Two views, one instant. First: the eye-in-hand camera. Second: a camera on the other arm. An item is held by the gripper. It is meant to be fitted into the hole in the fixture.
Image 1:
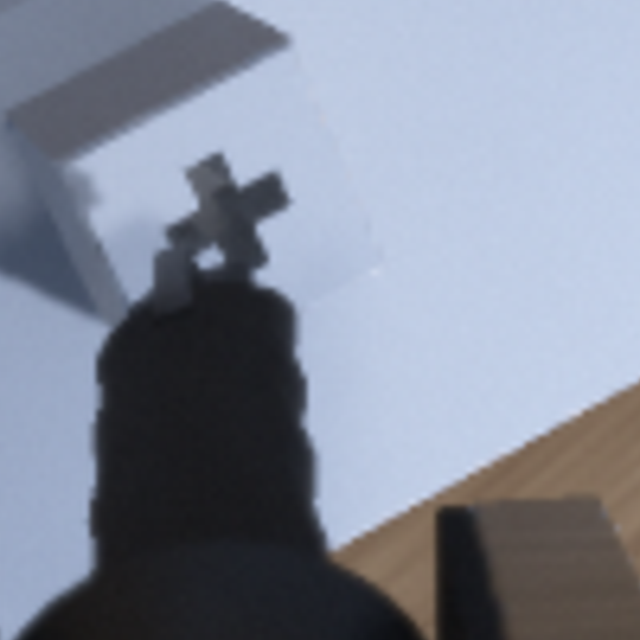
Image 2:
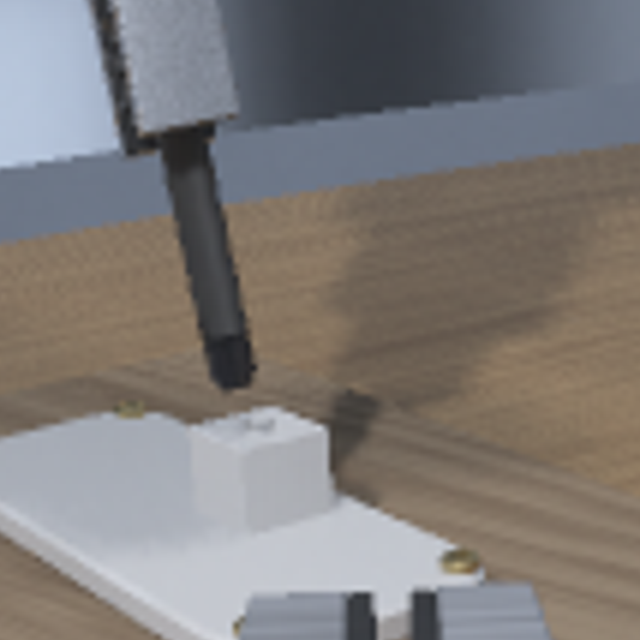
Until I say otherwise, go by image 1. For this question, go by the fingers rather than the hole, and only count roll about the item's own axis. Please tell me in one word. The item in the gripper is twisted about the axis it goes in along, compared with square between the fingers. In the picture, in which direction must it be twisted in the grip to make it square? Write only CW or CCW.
CW
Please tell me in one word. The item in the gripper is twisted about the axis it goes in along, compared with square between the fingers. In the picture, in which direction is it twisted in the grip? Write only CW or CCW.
CCW
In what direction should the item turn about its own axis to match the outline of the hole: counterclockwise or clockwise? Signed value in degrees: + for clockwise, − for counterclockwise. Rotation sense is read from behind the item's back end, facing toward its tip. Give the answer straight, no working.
-2
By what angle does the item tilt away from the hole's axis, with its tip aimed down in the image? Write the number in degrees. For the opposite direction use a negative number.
-7
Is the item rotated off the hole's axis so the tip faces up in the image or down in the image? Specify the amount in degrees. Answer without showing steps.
up, 7°
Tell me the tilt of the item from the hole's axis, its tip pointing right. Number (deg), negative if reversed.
16
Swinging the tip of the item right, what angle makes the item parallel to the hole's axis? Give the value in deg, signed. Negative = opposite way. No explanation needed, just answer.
-16
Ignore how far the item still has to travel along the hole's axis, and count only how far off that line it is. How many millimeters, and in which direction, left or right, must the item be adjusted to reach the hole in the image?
3.7 mm, right
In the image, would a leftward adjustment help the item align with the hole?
No
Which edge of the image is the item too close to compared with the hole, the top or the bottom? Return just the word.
bottom
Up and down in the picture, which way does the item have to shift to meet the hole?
Up
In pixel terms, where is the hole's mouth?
[227, 216]
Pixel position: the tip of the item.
[193, 285]
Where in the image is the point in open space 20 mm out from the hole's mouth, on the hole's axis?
[346, 311]
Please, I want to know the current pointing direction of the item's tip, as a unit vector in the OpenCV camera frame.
[-0.02, -0.45, 0.89]
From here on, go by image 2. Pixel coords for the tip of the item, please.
[236, 389]
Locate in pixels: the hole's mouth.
[257, 426]
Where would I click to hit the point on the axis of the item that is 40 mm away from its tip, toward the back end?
[181, 137]
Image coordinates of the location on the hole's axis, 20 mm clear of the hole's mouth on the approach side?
[249, 300]
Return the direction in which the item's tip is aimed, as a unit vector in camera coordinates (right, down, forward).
[0.21, 0.97, 0.12]
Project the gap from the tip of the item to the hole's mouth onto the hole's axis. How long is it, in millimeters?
5.2 mm
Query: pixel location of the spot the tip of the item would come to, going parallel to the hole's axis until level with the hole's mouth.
[239, 421]
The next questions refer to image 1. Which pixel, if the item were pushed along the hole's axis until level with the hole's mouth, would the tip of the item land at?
[167, 261]
